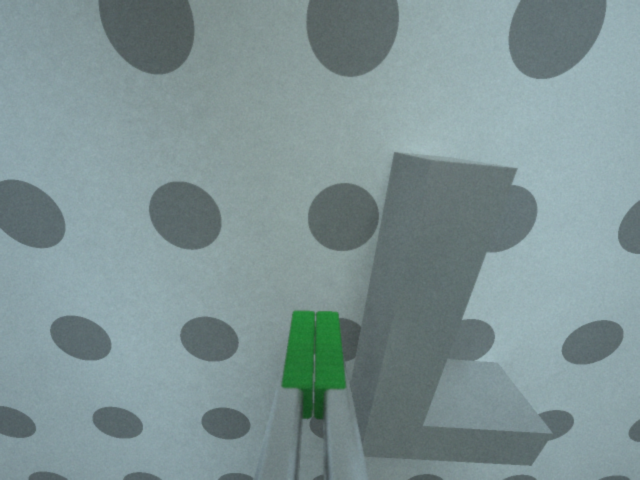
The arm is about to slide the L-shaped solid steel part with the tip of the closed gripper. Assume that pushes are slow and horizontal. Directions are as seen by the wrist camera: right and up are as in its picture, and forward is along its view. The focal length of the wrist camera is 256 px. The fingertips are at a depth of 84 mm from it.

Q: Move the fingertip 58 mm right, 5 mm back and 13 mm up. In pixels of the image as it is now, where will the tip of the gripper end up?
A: (503, 287)

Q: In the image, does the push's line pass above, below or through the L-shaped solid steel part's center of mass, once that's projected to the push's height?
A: Above it

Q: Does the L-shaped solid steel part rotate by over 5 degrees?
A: Yes
